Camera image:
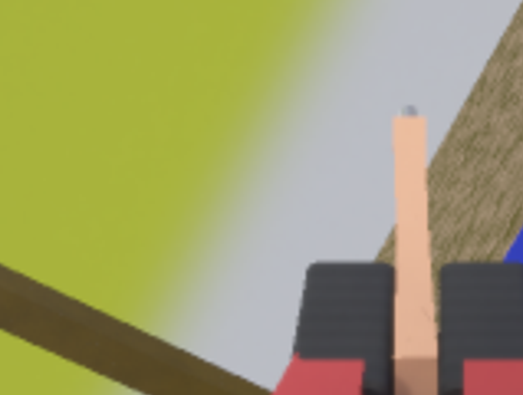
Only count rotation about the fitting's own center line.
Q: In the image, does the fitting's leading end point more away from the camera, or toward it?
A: away
